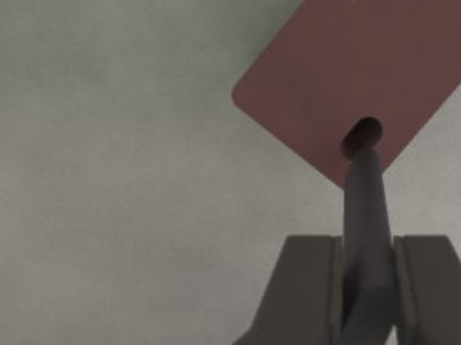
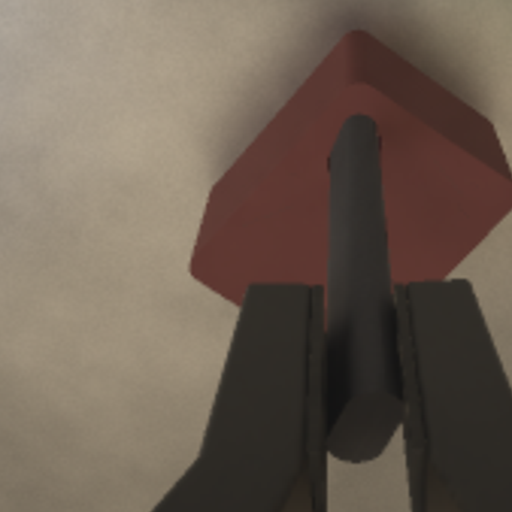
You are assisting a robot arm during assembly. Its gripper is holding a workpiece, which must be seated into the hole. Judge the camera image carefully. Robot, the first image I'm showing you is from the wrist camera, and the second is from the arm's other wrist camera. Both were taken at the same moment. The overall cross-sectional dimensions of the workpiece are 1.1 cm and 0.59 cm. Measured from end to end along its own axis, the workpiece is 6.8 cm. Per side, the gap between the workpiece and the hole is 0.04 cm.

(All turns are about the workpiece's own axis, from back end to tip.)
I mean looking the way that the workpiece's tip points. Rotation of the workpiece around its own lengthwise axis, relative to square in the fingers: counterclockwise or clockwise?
Clockwise
